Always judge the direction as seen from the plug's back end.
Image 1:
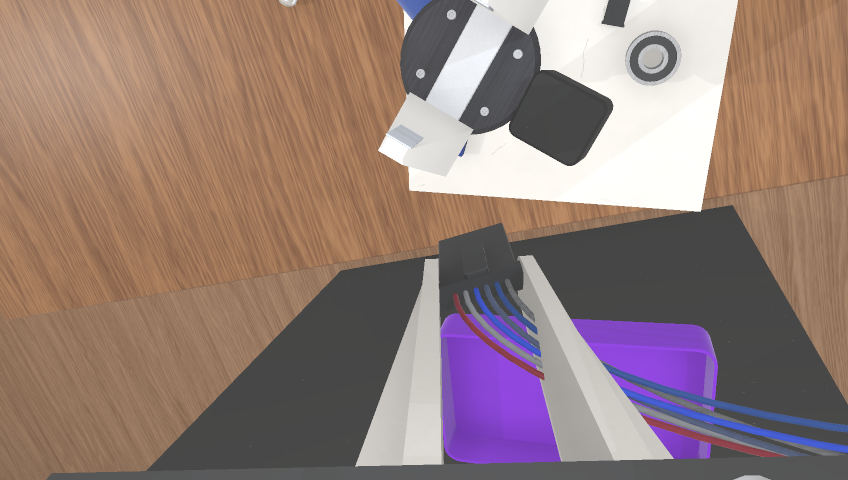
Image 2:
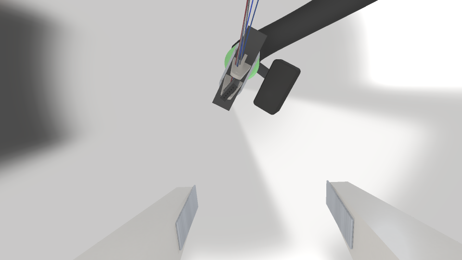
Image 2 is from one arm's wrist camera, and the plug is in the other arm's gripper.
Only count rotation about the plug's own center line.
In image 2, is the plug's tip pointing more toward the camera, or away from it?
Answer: toward

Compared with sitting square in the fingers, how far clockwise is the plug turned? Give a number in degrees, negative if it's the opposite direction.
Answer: -15.4

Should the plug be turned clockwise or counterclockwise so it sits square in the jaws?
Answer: clockwise
